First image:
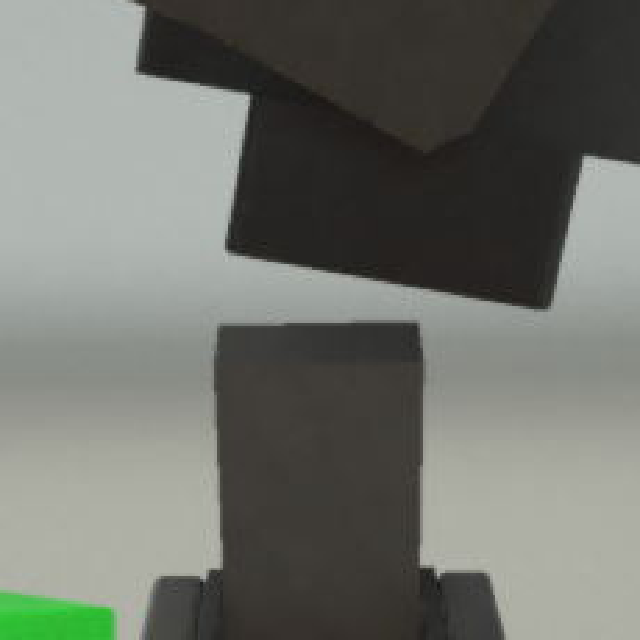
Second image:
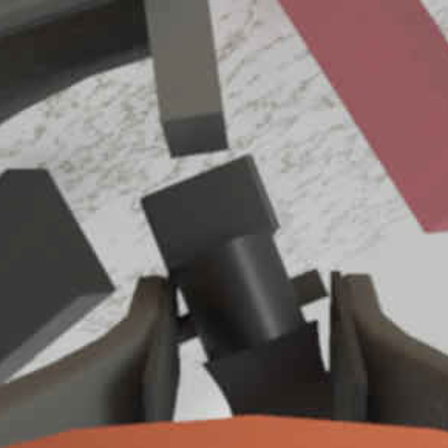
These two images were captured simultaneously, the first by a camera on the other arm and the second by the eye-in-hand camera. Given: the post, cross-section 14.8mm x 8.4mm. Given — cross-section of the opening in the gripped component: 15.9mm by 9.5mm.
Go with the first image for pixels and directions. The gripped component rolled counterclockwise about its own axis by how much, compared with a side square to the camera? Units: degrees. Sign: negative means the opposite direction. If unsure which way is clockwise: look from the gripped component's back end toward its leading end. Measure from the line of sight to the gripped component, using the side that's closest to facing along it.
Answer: +2
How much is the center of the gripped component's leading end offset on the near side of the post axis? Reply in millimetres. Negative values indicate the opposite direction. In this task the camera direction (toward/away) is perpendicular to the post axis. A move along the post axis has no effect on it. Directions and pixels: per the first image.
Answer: +1.1
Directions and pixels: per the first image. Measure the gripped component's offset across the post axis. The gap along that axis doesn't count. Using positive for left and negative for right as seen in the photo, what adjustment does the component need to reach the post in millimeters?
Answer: +4.7 mm
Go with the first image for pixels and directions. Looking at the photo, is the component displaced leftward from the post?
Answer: No
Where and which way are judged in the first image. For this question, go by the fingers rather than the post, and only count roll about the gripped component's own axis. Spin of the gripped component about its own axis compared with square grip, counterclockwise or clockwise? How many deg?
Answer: clockwise, 3 degrees
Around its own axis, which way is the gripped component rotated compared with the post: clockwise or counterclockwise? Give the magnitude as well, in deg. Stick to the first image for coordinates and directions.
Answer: clockwise, 2 degrees
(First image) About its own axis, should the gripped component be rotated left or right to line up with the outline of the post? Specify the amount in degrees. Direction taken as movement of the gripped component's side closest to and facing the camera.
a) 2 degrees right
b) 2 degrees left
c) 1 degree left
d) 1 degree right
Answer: a
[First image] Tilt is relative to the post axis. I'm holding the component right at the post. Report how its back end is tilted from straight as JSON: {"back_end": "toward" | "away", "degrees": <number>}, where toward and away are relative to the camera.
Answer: {"back_end": "away", "degrees": 14}
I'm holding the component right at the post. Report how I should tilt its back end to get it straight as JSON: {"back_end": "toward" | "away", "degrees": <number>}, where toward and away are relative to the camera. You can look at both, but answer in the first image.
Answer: {"back_end": "toward", "degrees": 14}
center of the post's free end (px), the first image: (318, 342)
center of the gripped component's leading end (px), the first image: (384, 274)
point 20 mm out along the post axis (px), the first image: (315, 57)
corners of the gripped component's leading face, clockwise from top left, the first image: (233, 238), (530, 292), (551, 313), (222, 253)
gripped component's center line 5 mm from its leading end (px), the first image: (398, 201)
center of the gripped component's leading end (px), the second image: (194, 186)
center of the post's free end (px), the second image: (196, 136)
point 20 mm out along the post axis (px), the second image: (214, 279)
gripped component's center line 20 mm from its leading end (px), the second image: (248, 320)
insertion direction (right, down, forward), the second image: [-0.12, -0.98, 0.15]
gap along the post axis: 5.4 mm
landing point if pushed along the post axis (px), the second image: (189, 149)
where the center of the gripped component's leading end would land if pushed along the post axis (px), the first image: (384, 347)
